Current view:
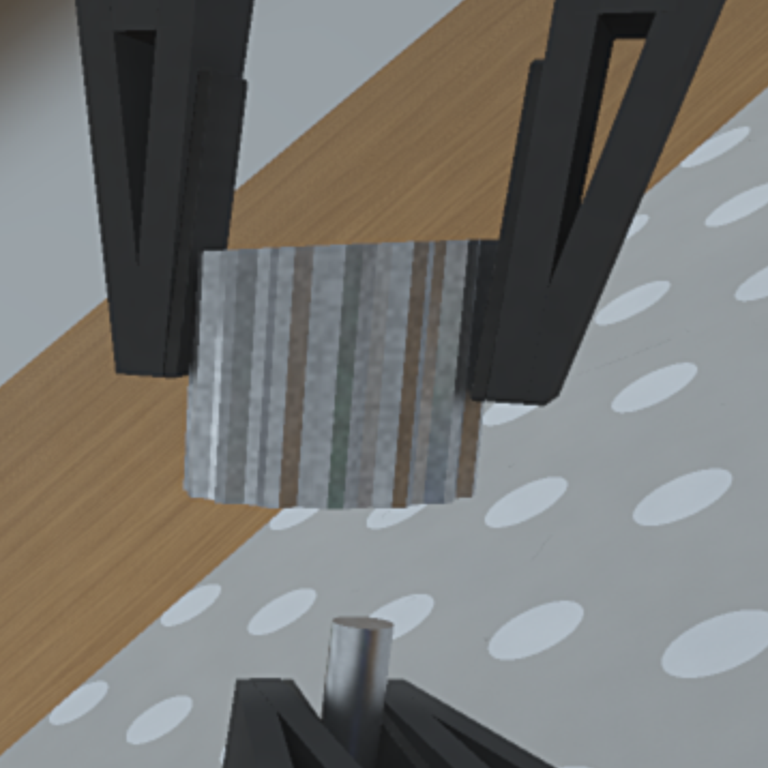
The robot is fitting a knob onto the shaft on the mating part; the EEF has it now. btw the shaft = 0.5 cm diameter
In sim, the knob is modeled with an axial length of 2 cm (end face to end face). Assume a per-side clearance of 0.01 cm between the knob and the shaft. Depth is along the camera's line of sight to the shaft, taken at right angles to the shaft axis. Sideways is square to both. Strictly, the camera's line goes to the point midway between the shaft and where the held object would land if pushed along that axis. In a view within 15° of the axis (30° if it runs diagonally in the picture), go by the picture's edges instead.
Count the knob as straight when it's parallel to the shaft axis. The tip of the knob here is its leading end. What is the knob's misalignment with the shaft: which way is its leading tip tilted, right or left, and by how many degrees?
Right, 2 degrees
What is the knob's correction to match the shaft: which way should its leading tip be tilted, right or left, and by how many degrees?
Left, 2 degrees
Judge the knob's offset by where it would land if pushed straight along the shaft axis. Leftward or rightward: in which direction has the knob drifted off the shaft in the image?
Leftward
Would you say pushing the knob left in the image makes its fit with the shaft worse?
Yes
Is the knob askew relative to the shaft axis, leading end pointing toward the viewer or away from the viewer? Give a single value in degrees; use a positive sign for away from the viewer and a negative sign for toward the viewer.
0
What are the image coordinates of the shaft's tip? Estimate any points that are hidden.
(362, 622)
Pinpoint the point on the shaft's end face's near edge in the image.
(362, 628)
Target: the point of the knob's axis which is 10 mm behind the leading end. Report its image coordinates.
(334, 368)
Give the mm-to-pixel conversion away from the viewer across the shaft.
2.4
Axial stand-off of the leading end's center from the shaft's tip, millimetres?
11 mm
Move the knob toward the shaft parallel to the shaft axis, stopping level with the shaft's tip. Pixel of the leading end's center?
(310, 620)
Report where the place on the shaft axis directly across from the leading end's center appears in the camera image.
(379, 492)
